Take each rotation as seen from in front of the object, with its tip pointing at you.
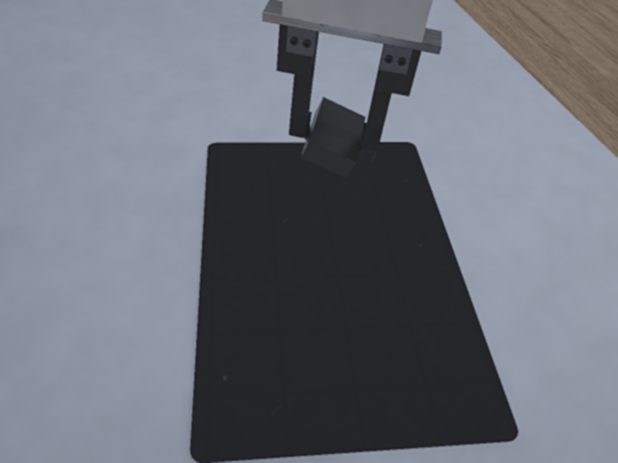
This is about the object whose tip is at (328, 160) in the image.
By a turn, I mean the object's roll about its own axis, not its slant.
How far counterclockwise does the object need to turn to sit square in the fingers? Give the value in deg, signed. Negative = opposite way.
17

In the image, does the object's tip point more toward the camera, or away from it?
toward
